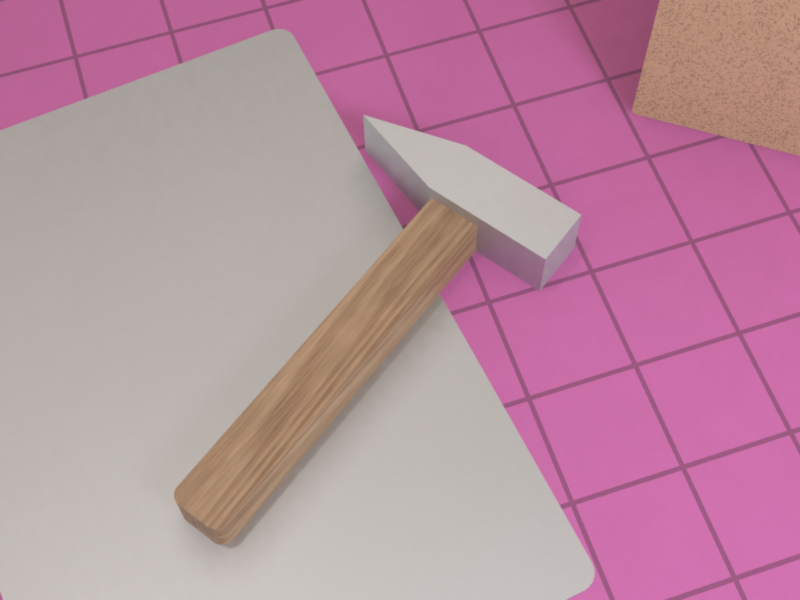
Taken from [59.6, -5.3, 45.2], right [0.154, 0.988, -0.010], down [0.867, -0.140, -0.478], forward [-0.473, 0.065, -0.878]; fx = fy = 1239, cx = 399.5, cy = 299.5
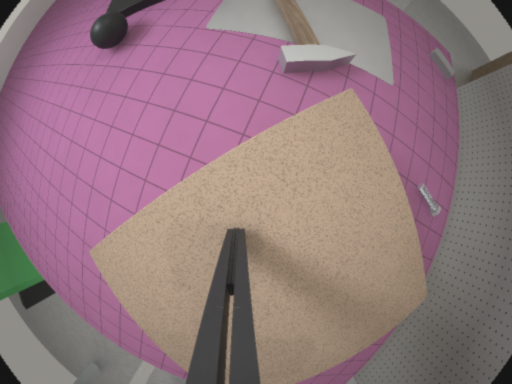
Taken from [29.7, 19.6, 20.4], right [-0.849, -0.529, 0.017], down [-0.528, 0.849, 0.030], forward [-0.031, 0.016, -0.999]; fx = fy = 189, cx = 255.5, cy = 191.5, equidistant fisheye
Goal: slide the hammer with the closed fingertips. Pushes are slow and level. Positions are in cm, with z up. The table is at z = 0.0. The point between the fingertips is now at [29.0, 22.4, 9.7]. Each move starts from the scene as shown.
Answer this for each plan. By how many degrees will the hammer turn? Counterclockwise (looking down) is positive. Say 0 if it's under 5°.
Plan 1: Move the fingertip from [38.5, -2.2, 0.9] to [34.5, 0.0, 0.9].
-10
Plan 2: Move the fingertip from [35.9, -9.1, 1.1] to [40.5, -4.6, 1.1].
21
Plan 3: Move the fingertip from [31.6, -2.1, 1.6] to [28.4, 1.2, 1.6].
-36
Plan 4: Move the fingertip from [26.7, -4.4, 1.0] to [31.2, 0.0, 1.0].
-9
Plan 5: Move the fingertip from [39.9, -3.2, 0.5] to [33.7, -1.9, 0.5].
-32
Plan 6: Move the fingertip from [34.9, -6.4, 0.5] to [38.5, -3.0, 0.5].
26
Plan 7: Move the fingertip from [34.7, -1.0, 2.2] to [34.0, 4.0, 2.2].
20
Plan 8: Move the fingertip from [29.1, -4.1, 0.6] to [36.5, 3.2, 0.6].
35
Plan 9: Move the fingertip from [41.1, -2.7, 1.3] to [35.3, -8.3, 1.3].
-34
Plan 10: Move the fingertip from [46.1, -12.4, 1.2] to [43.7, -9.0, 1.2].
0
